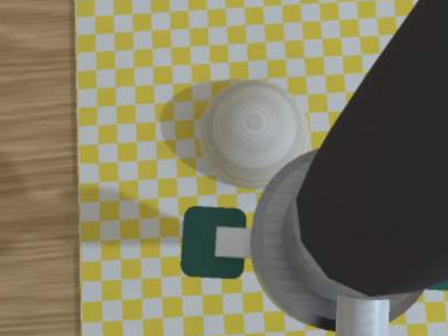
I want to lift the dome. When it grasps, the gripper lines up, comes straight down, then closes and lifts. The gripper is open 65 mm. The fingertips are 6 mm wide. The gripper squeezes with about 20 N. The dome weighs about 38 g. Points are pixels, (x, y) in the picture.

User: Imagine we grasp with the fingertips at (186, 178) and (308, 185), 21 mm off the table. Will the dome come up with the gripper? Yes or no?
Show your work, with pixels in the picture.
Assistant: Way in: clear.
Between the pads: nothing. They close 5 mm to the side of it.
Answer: No
